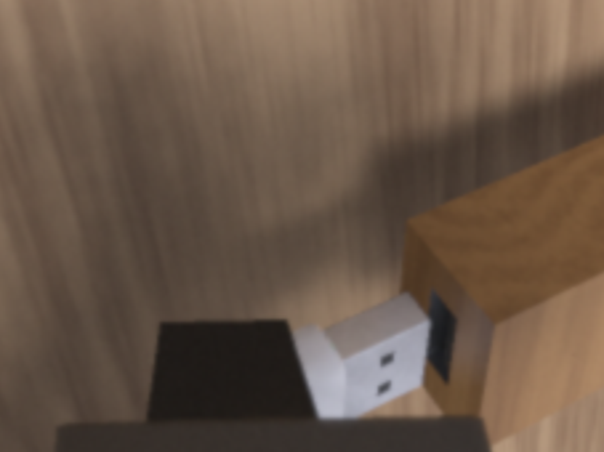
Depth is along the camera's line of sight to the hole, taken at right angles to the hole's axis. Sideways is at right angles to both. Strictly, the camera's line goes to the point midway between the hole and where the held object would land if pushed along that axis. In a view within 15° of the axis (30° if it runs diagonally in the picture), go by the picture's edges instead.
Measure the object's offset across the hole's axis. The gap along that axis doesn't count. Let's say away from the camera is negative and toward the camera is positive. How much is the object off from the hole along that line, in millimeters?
-1.8 mm
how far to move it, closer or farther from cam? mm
closer, 1.8 mm
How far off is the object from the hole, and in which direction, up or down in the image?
1.0 mm up
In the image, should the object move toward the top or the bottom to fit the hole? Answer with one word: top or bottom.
bottom
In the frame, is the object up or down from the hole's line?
It's up from the line in the frame.
